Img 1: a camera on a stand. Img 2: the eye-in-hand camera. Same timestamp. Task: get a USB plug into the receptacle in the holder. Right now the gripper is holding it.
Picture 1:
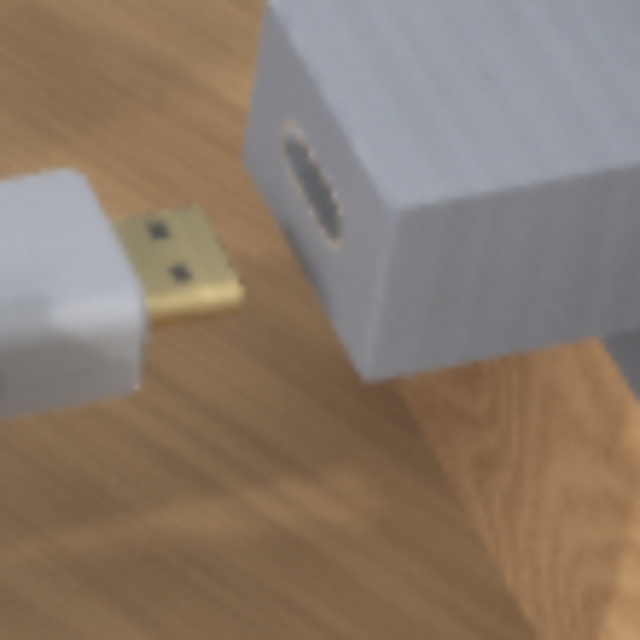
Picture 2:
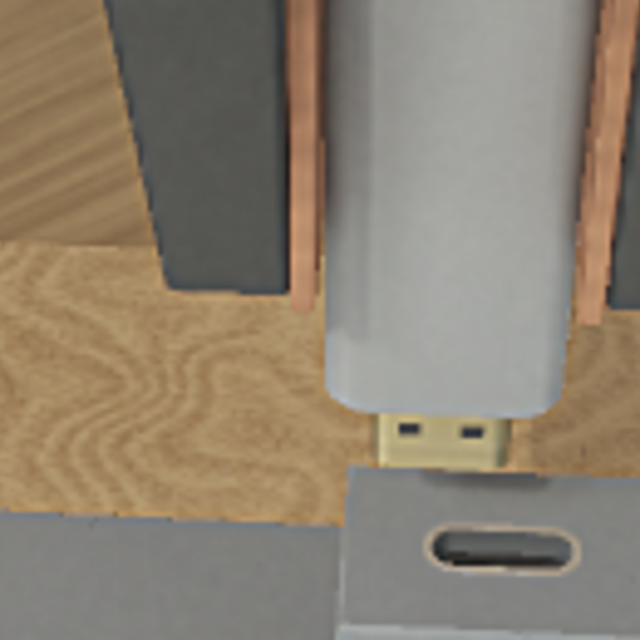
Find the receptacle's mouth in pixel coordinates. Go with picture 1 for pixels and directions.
(312, 183)
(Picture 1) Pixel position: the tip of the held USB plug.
(220, 257)
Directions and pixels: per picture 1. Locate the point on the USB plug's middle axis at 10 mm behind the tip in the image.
(59, 288)
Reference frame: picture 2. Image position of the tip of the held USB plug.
(439, 456)
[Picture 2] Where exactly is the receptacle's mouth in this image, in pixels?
(502, 549)
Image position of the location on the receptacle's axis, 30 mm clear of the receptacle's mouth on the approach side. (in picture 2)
(535, 149)
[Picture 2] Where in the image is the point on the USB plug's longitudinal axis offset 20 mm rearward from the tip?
(453, 182)
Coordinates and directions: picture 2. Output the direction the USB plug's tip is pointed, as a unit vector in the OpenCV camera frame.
[-0.01, 0.57, 0.82]
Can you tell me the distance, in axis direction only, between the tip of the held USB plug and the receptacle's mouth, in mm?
7
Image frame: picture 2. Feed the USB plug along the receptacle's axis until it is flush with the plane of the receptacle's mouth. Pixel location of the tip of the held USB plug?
(435, 542)
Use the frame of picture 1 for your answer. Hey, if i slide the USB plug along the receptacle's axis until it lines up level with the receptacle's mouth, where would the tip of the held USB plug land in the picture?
(338, 235)
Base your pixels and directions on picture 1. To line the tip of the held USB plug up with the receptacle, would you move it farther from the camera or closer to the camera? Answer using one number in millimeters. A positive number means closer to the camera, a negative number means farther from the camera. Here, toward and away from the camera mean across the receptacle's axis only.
-3
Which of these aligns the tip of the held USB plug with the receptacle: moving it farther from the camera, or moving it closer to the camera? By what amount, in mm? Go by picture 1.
3 mm farther
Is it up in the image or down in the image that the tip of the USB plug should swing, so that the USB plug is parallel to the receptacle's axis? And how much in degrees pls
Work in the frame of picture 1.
0°
